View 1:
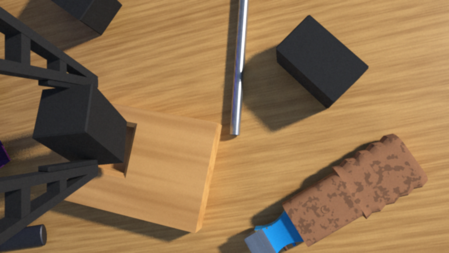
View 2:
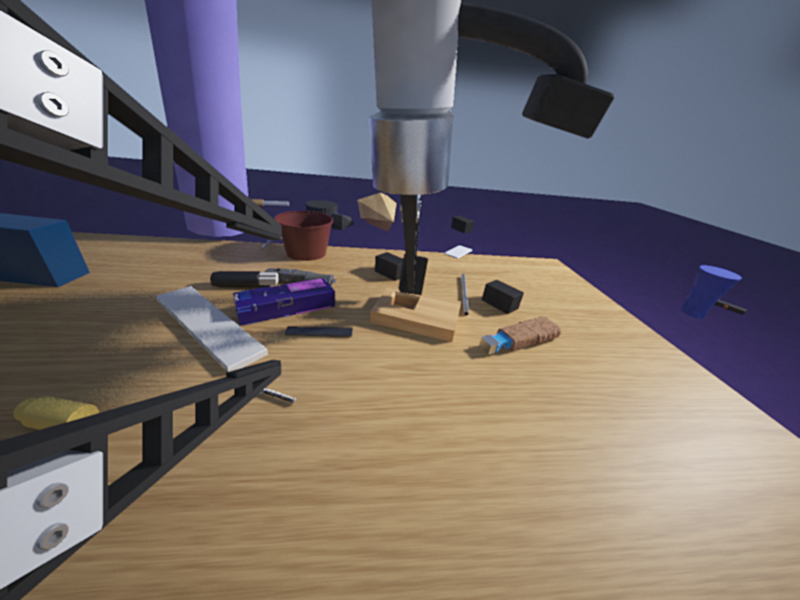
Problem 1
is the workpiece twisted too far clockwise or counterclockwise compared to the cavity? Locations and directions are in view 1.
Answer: counterclockwise

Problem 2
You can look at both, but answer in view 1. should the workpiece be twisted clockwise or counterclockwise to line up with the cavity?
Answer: clockwise

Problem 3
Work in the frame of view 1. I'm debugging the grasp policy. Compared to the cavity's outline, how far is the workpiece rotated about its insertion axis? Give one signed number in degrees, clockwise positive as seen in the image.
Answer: -17.5°

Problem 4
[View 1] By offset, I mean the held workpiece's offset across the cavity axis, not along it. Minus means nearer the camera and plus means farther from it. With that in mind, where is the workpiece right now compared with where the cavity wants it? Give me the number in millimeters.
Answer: -4.1 mm

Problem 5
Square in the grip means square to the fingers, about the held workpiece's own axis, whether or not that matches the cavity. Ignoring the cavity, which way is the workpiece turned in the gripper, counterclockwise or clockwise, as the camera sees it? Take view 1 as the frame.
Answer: It's turned counterclockwise in the gripper.

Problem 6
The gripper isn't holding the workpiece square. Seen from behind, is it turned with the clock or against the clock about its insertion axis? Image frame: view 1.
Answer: It's turned against the clock.

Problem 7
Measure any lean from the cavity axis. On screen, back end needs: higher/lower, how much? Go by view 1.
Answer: Lower, 19.3°
